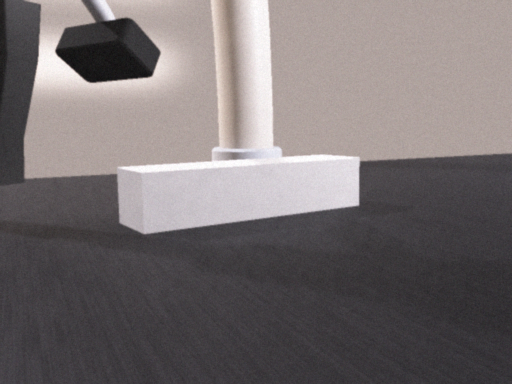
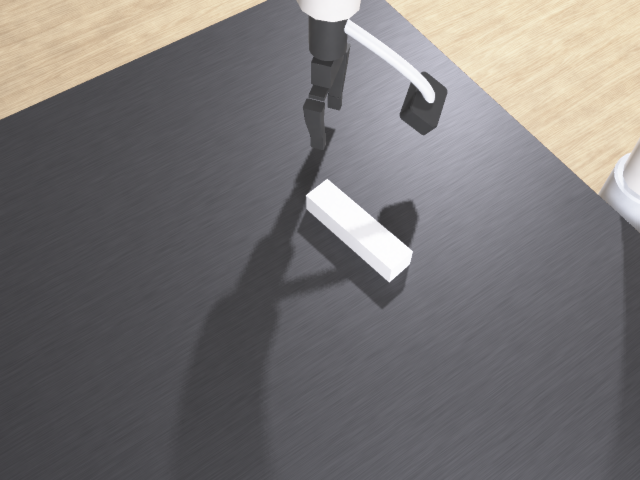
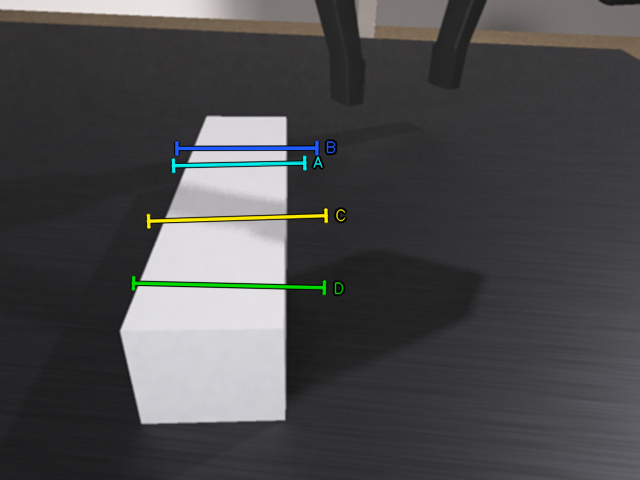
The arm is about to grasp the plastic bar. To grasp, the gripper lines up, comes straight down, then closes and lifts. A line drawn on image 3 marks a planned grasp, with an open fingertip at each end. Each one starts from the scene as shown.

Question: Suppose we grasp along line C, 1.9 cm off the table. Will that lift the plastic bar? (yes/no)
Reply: yes

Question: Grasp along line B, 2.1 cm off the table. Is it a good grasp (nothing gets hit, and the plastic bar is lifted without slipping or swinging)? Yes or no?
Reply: Yes
